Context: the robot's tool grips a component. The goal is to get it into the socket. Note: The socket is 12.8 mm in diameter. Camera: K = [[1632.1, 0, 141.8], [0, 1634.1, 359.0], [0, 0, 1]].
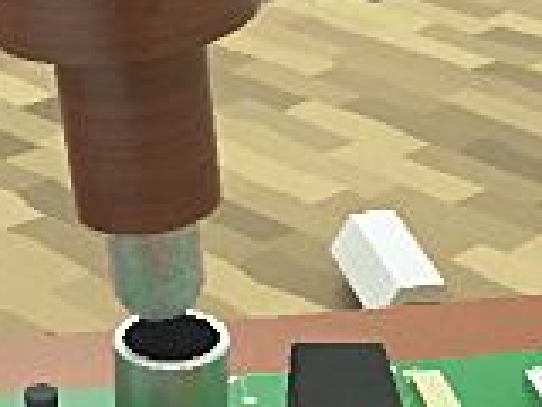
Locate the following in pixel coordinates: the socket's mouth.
[171, 336]

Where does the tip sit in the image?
[161, 302]

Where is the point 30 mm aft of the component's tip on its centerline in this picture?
[134, 86]

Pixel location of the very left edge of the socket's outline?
[122, 336]

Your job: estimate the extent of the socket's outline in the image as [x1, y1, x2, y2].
[122, 312, 220, 361]

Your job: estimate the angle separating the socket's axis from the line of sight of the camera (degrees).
60°

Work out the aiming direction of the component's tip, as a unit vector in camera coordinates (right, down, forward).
[0.12, 0.85, 0.51]

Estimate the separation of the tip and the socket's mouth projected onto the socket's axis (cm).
0.34 cm

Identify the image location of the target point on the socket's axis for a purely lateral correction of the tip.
[171, 313]

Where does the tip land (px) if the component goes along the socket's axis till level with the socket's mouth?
[161, 324]

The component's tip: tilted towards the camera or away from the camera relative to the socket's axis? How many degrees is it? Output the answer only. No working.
Away, 1°

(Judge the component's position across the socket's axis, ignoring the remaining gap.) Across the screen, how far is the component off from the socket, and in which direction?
1.3 mm to the left

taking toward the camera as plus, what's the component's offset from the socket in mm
-3.1 mm

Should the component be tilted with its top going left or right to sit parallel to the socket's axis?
Right

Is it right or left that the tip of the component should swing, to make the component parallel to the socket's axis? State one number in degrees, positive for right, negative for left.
-6
